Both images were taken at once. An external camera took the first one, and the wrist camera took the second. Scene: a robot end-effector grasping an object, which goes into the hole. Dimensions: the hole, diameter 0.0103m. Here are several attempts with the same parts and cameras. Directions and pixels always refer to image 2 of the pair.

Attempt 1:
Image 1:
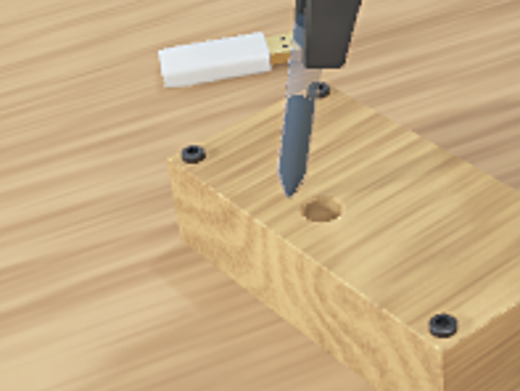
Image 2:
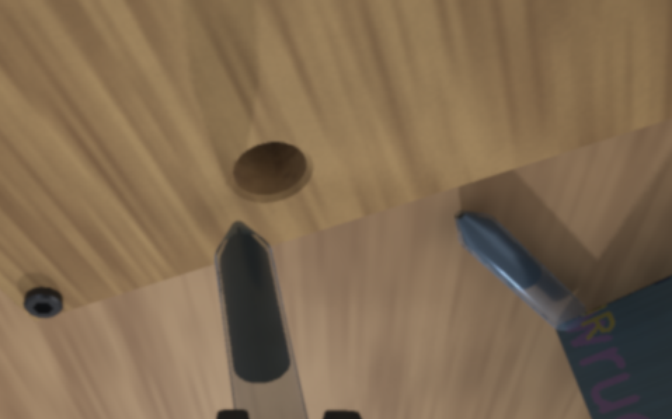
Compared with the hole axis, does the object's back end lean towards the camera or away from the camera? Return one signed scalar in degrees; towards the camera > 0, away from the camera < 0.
11.3
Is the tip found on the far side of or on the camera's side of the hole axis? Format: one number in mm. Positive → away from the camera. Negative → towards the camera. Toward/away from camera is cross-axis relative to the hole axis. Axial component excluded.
6.9
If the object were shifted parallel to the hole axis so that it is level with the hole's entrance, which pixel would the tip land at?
(236, 212)
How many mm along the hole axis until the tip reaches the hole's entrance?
2.7 mm

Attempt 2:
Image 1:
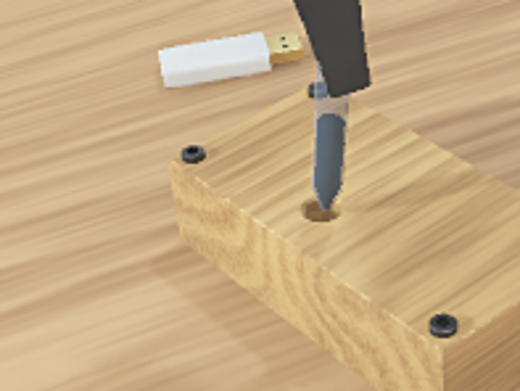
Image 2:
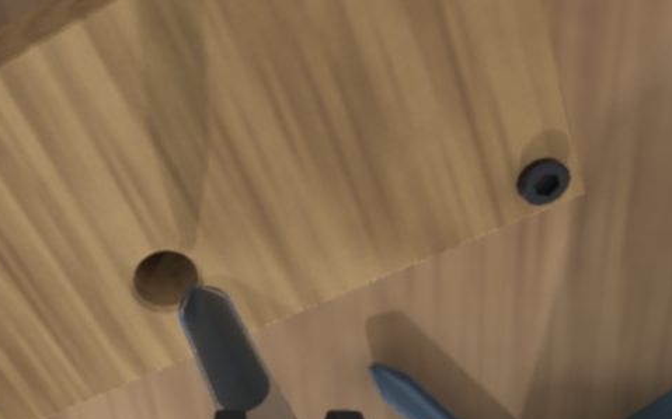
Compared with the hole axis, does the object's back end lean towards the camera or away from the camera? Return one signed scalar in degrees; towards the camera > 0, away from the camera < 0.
3.8
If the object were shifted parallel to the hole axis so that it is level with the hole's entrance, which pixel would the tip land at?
(193, 280)
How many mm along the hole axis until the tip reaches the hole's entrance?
2.8 mm
